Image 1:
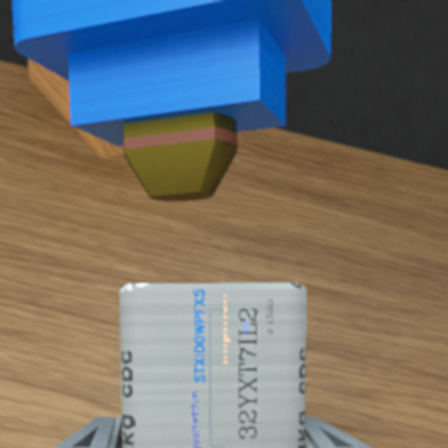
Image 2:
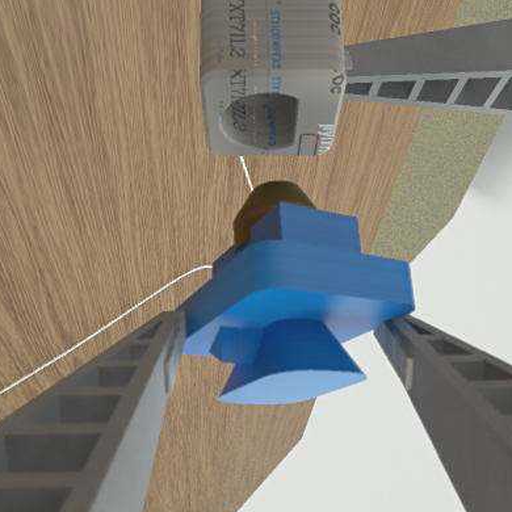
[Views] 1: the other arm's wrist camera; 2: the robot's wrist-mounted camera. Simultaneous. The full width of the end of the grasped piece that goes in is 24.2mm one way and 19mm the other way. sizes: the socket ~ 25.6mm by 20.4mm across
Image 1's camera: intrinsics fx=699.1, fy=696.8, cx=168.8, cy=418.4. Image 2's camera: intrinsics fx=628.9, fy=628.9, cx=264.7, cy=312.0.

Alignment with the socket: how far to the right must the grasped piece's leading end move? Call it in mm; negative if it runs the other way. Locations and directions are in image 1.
3.3
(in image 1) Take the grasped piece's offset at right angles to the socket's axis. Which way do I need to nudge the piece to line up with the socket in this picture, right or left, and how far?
Right, 3.3 mm
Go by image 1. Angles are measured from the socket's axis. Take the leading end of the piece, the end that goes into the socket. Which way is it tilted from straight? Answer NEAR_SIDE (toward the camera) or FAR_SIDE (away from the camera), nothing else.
FAR_SIDE
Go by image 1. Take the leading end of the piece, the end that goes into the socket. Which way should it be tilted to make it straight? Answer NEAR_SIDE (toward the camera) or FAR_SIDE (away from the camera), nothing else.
NEAR_SIDE
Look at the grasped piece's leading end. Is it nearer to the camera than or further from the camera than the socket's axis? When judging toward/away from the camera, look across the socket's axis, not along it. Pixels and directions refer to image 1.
Nearer
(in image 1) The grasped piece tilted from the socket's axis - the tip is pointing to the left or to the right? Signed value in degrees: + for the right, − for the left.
0.6
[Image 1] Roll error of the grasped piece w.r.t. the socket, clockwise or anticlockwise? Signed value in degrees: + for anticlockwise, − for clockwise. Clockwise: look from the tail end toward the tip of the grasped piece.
-26.0
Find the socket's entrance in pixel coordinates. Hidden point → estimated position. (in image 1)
(197, 288)
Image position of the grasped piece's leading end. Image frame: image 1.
(181, 196)
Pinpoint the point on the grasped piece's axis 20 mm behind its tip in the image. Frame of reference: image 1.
(179, 98)
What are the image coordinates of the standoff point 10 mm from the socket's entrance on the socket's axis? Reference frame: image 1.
(197, 243)
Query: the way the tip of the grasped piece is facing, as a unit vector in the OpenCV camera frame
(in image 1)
[0.02, 0.99, 0.16]
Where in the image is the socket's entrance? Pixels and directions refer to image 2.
(267, 123)
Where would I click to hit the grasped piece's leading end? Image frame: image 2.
(276, 193)
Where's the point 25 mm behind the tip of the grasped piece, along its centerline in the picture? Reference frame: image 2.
(281, 278)
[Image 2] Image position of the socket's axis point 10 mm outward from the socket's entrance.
(268, 155)
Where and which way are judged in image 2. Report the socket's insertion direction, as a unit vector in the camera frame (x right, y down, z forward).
[-0.02, -0.95, 0.31]
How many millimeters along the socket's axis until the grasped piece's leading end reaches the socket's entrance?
19.6 mm
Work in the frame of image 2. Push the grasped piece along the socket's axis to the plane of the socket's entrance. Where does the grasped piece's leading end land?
(274, 131)
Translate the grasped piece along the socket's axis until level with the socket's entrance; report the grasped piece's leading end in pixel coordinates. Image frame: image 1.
(182, 288)
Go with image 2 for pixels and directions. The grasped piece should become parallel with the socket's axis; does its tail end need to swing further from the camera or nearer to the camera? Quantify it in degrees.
0.9 degrees nearer
